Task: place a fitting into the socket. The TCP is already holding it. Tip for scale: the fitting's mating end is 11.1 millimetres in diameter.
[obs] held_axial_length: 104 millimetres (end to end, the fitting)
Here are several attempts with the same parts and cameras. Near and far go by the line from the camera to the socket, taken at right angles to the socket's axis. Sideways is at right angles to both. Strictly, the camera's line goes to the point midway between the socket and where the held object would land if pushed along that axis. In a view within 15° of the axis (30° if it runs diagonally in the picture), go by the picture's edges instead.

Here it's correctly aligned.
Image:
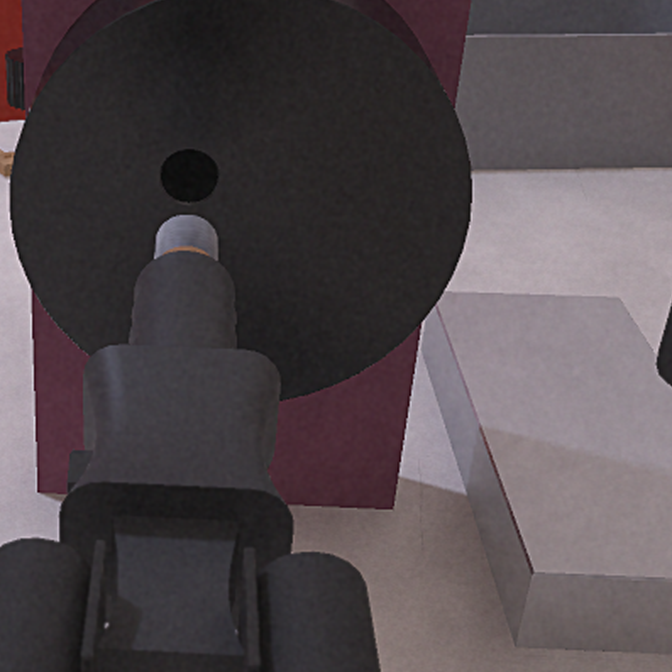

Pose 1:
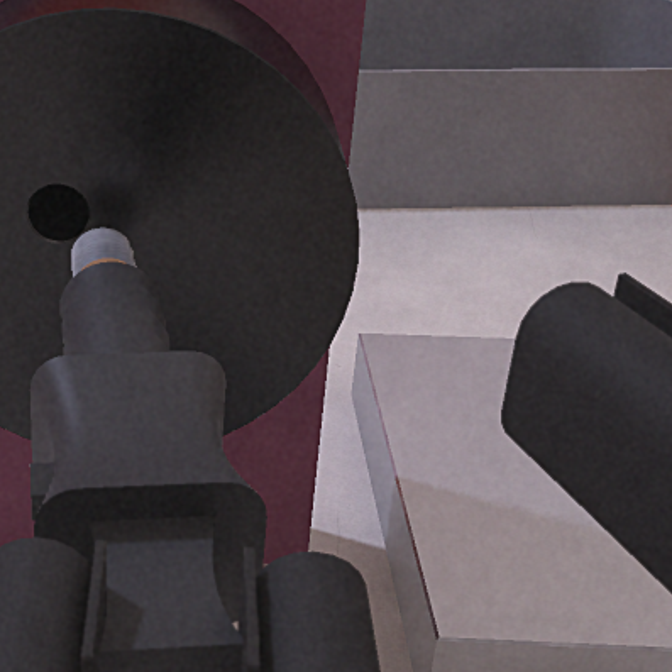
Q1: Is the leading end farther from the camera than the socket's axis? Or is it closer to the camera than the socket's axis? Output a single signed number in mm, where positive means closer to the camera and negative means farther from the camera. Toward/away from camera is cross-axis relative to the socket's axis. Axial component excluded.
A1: -0.9
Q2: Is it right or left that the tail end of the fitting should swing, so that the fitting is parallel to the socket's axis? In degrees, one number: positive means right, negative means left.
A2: -8
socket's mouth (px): (58, 214)

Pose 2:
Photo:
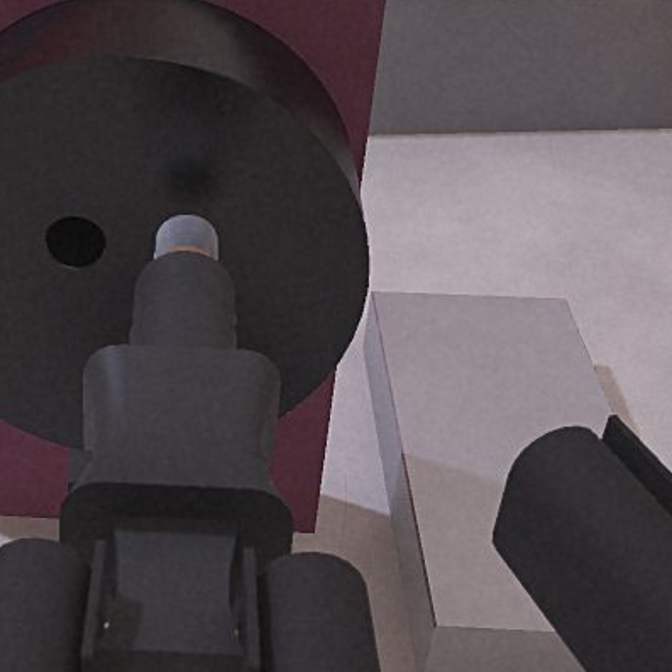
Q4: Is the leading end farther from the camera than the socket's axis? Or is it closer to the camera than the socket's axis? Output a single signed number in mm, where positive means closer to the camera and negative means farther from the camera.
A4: +10.8
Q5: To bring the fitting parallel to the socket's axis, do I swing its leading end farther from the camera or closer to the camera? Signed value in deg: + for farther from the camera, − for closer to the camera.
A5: -6
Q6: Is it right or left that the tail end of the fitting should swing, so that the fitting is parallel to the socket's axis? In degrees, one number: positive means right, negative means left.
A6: 0
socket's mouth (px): (75, 243)

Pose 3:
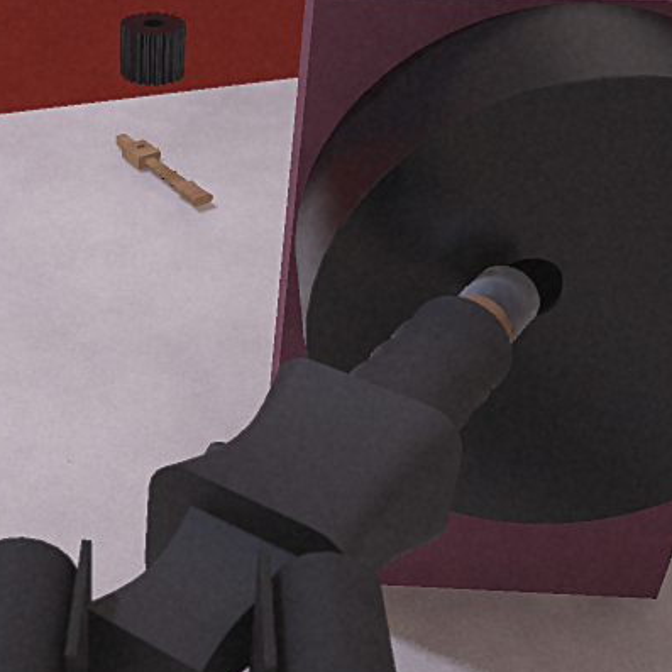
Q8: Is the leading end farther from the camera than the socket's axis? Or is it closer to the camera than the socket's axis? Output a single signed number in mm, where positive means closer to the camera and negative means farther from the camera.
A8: +3.2
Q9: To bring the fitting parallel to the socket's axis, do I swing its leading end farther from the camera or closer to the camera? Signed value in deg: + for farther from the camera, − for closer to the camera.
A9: -20
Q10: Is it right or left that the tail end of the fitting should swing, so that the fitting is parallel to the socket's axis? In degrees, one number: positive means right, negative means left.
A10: +27
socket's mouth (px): (528, 288)

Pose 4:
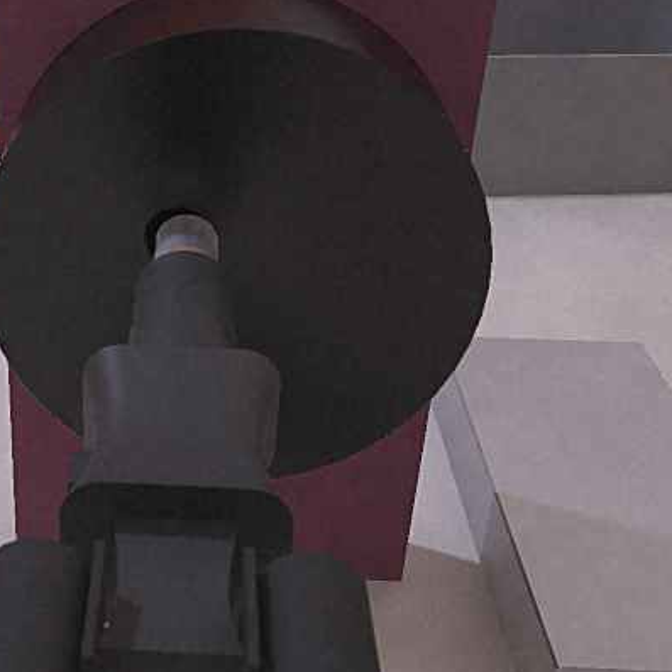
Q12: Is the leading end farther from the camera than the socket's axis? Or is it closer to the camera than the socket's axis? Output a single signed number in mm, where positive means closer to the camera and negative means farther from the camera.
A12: +0.1
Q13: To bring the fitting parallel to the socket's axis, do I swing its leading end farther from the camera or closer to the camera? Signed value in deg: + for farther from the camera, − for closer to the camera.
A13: 0
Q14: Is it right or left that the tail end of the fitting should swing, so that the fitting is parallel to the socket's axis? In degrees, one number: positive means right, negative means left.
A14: 0
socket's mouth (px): (177, 238)

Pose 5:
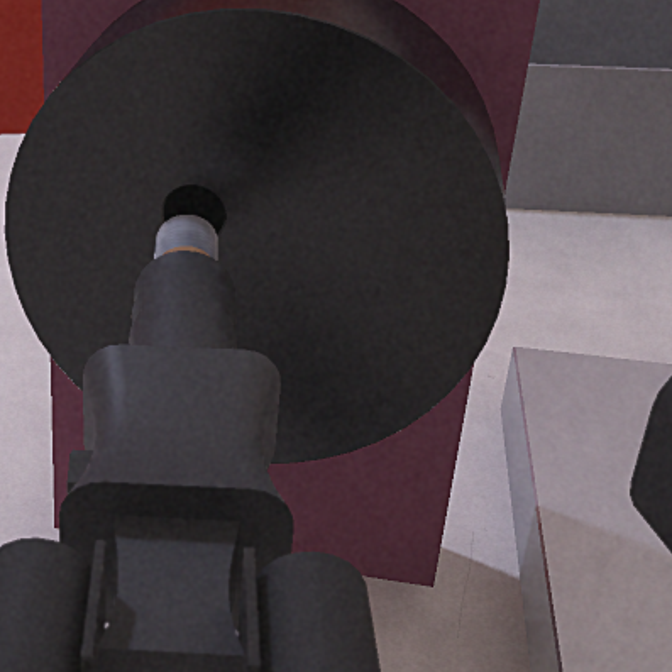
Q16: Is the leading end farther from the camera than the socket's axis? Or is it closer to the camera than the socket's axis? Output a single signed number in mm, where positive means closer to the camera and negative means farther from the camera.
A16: -1.7
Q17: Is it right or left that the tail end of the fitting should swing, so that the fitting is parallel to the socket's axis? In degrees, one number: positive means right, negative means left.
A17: -9
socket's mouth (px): (193, 215)

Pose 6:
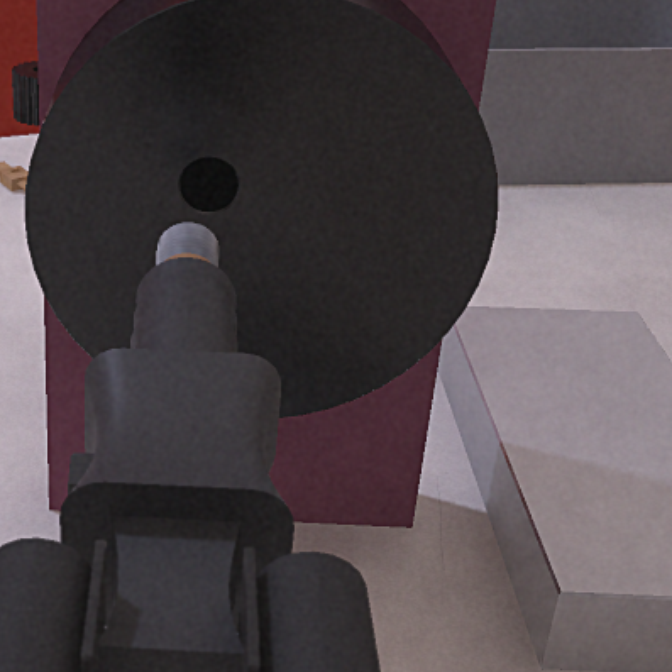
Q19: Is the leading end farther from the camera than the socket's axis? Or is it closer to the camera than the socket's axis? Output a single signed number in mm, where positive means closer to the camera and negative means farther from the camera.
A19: -2.5
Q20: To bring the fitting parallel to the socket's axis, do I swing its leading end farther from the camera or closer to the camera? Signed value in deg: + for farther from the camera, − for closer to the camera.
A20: 0
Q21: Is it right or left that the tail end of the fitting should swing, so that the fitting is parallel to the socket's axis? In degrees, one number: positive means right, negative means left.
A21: 0
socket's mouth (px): (209, 186)

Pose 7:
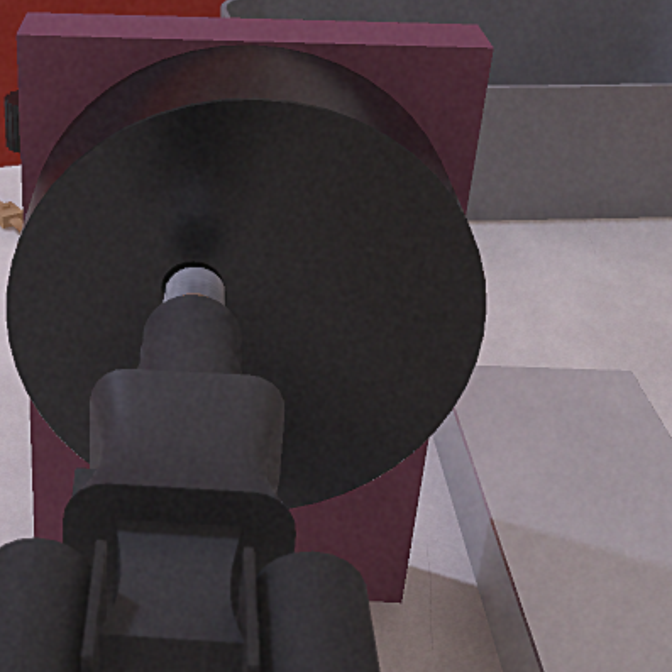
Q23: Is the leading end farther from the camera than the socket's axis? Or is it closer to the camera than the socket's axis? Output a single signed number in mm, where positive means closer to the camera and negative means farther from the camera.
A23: +4.9
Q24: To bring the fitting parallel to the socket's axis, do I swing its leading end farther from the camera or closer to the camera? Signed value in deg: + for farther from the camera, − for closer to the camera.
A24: -6
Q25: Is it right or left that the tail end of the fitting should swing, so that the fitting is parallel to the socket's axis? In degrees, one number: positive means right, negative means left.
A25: +1
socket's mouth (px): (192, 289)
